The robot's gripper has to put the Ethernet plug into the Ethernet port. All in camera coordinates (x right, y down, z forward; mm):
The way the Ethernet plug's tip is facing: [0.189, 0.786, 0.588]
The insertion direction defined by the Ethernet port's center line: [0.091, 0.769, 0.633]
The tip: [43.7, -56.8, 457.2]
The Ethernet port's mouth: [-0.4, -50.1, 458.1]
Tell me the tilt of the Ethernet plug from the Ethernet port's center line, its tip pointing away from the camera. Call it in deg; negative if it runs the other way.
-3
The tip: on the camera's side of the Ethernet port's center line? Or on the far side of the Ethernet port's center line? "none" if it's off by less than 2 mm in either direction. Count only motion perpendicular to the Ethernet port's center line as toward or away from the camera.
far side
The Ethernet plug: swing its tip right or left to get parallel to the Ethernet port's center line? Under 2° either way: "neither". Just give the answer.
left
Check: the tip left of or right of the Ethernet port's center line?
right
